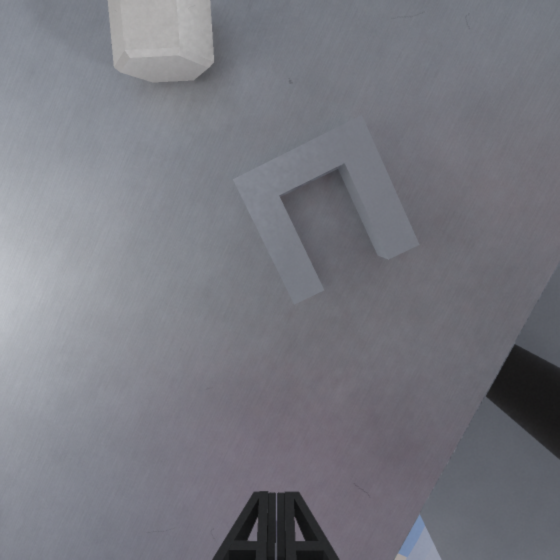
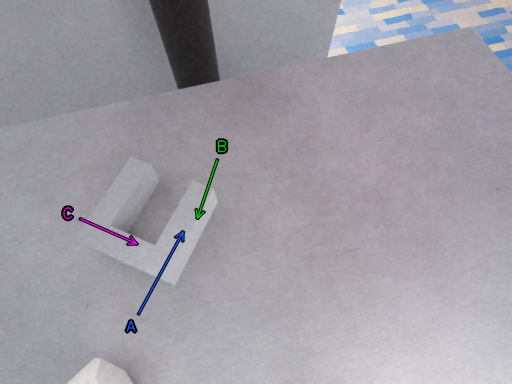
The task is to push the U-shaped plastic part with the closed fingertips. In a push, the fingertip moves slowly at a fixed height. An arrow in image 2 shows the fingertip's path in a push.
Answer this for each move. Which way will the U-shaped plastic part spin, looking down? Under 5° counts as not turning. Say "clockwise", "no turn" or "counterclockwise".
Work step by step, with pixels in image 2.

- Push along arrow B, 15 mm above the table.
Center of mass: (148, 225)
Path: (217, 159) to (197, 218)
Looking along the push, its line passes 40 mm left of the center of mass.
Pushing on the left turns it clockwise.
Answer: clockwise
